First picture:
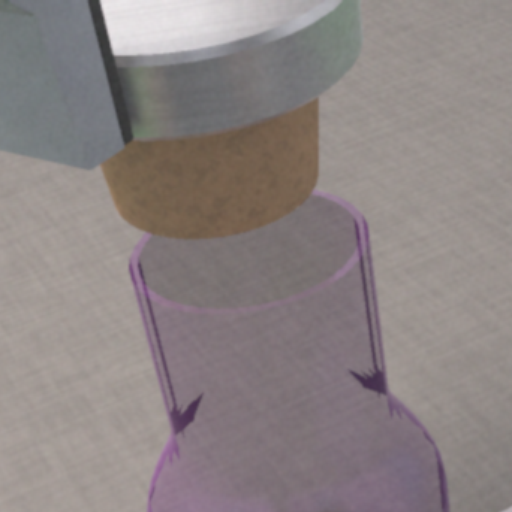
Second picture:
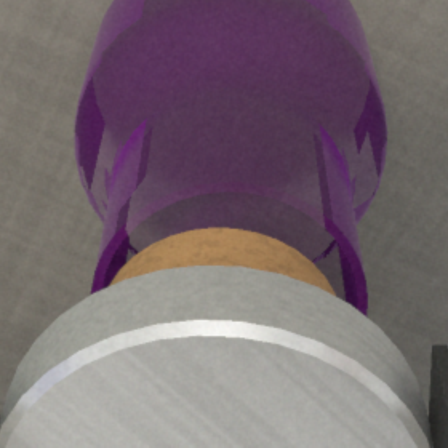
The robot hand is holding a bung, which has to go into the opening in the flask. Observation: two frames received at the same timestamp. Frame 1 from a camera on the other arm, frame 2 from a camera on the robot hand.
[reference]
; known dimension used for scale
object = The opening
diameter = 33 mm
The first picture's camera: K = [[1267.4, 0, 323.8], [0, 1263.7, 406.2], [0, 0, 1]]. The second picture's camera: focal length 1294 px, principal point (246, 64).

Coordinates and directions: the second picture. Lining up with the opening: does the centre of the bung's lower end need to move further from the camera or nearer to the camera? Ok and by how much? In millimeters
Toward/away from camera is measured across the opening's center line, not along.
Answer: further, 2.9 mm
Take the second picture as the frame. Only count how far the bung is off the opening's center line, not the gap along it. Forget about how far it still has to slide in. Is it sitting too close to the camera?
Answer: Yes
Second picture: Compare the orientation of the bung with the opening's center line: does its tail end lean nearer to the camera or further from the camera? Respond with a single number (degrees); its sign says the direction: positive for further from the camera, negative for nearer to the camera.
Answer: +3
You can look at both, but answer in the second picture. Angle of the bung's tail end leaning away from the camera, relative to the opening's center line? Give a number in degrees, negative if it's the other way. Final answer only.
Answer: +3
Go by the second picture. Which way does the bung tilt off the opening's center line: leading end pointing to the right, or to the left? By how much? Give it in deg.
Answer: right, 1°
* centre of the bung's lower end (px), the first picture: (216, 182)
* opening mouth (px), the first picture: (248, 245)
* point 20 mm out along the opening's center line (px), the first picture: (224, 120)
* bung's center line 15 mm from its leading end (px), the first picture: (198, 86)
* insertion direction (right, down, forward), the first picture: [0.13, 0.78, 0.61]
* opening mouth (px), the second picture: (229, 306)
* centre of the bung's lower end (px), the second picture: (220, 332)
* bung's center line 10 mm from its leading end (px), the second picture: (218, 386)
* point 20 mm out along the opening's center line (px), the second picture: (228, 401)
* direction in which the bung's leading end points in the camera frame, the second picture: [0.01, -0.42, 0.91]
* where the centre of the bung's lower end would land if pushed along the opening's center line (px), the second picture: (221, 286)
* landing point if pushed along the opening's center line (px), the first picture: (228, 244)
